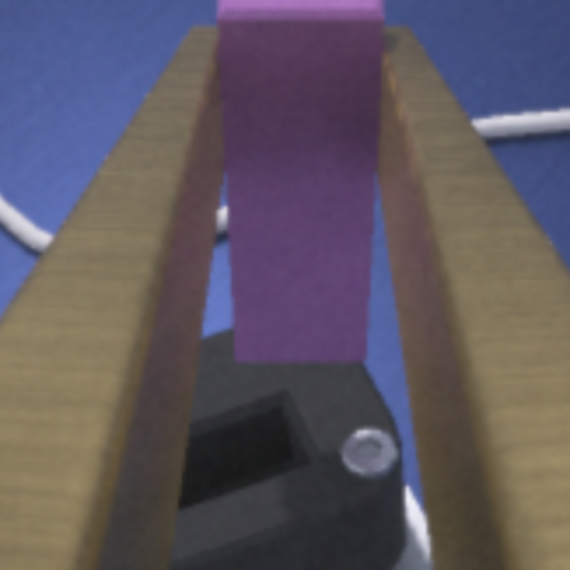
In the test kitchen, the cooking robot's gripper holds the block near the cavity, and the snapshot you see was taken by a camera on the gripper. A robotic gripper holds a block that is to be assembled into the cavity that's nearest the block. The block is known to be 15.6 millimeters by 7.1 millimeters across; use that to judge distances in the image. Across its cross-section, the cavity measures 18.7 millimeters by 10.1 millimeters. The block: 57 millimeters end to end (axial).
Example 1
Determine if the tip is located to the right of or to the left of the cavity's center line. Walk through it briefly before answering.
Tip at x=300, y=341, cavity at x=228, y=453
Gap along the axis ≈ 15.5 mm
Pushed straight in, it lands at x=311, y=407
Its miss has a component of 91.5 px to the right
Scale that way ≈ 7.82 px/mm
Offset = 91.5 / 7.82 = 11.7 mm
Answer: Right
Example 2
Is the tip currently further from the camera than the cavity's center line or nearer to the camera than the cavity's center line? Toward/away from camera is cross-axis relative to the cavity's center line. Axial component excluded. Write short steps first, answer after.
Tip at x=300, y=341, cavity at x=228, y=453
Gap along the axis ≈ 15.5 mm
Pushed straight in, it lands at x=311, y=407
Its miss has a component of 29.1 px further from the camera
Scale that way ≈ 6.35 px/mm
Offset = 29.1 / 6.35 = 4.6 mm
Answer: Further
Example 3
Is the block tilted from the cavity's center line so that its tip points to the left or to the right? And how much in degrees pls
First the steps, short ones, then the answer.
Tip at x=300, y=341
50 mm back along its center line: x=300, y=44
If it were straight, that would be at x=253, y=51
The difference has a component of 47.5 px to the right
At about 10.18 px/mm, that's 47.5 / 10.18 = 4.7 mm
Its top leans asin(4.7 / 50) = 5° that way, so its tip points to the left
Answer: 5° left
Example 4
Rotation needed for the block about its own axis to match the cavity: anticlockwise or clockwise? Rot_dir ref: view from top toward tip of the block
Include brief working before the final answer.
Across its tip, its midline runs from x=242, y=341 to x=359, y=341
Matched to the cavity, that would run from x=245, y=358 to x=354, y=324
So it's rolled about 22° clockwise
Answer: Anticlockwise
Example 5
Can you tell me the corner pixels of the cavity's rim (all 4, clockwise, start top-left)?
x=146, y=446, x=282, y=399, x=311, y=458, x=171, y=507
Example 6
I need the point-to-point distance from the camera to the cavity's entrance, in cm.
18.8 cm
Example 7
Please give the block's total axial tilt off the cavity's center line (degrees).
5
